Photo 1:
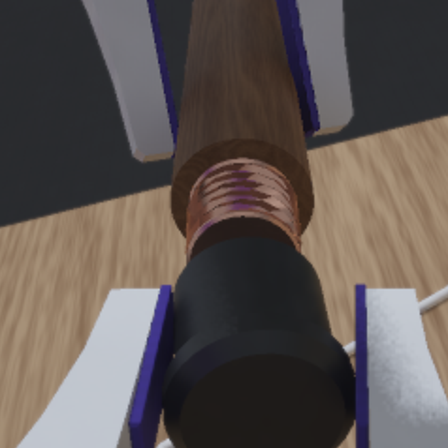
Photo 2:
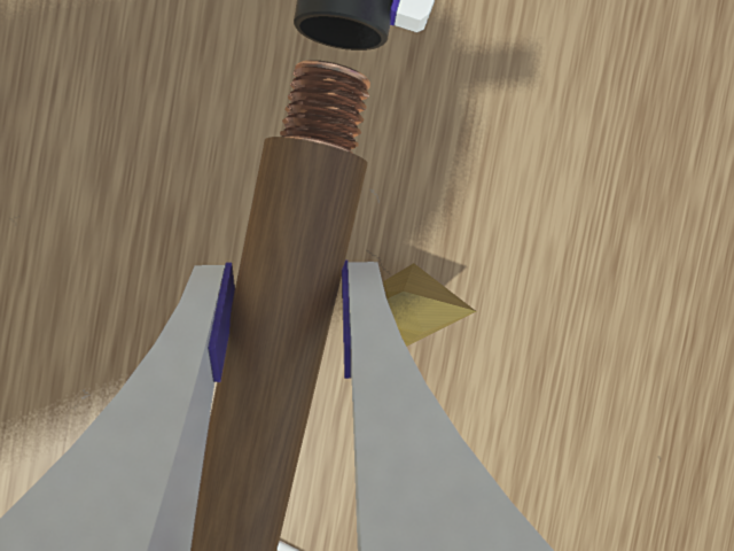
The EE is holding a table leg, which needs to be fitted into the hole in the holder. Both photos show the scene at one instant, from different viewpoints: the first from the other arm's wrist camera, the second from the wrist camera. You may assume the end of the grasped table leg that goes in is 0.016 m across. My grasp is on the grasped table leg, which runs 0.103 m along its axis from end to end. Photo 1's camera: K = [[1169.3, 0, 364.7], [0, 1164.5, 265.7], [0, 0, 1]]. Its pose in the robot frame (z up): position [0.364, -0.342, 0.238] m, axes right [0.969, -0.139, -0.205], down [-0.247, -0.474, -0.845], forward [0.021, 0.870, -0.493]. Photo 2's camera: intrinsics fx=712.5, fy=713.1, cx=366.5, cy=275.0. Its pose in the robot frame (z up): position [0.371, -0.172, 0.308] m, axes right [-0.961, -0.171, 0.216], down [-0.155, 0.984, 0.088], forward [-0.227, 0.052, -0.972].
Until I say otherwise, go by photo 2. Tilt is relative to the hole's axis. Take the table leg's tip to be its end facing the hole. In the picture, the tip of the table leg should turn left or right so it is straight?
left
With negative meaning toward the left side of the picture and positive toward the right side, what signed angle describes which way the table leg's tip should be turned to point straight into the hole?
-3°
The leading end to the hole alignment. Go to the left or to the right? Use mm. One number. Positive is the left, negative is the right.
-0.2
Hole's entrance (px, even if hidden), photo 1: x=247, y=298
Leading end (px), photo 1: x=244, y=262
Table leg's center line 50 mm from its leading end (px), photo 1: x=240, y=102
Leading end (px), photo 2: x=333, y=74
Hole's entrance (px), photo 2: x=340, y=33
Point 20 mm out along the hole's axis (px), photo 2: x=325, y=131
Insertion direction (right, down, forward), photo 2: [0.15, -0.99, 0.03]
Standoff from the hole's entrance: 8.4 mm
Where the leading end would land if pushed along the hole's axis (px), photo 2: x=339, y=33
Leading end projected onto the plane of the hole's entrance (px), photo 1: x=248, y=297
